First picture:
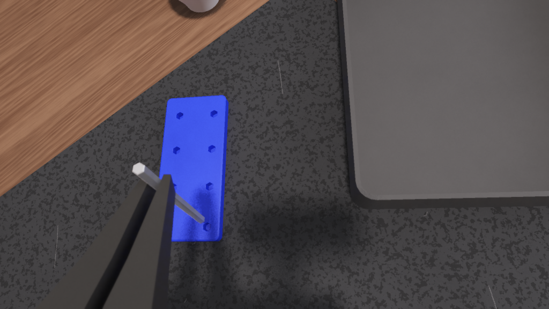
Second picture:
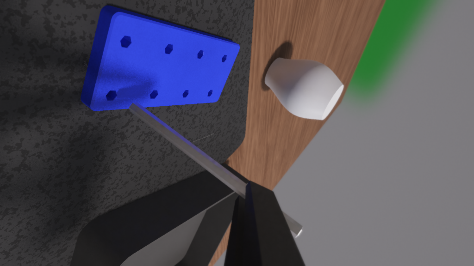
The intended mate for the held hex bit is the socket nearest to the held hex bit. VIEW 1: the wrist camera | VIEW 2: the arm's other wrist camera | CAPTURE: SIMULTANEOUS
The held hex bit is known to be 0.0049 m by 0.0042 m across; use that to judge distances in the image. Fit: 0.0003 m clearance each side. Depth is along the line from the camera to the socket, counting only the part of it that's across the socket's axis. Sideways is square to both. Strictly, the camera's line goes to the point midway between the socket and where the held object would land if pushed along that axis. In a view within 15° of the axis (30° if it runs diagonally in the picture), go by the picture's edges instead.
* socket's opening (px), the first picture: x=206, y=226
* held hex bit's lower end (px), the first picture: x=201, y=219
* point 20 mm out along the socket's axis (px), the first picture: x=195, y=223
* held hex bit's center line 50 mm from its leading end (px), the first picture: x=171, y=195
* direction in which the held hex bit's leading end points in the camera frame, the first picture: [0.06, 0.39, 0.92]
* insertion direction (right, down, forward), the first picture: [0.14, 0.30, 0.95]
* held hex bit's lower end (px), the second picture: x=132, y=106
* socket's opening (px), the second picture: x=111, y=95
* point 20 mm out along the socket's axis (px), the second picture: x=142, y=118
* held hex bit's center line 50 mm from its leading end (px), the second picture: x=223, y=174
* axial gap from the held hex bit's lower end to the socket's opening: 10.3 mm
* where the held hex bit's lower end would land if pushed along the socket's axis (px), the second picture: x=117, y=95
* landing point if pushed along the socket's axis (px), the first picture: x=206, y=221
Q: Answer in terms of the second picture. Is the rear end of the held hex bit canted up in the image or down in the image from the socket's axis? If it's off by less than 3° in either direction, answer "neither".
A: neither
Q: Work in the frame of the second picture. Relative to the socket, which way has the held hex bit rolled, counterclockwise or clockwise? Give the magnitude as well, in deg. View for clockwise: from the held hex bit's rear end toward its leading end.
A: Can't tell exactly from this view: probably between 14° clockwise and 14° counterclockwise. A closer look or another angle would help.
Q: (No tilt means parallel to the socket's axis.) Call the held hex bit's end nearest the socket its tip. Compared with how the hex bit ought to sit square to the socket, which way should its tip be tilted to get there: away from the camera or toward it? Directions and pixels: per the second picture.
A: Away from the camera
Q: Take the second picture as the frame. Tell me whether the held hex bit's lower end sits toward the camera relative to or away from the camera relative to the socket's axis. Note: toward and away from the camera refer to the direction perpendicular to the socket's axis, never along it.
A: away
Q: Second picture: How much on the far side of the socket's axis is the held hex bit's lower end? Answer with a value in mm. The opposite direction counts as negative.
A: 2.6
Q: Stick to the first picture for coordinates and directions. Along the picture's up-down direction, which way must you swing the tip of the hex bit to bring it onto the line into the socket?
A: Upward
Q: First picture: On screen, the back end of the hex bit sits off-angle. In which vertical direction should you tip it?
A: Down
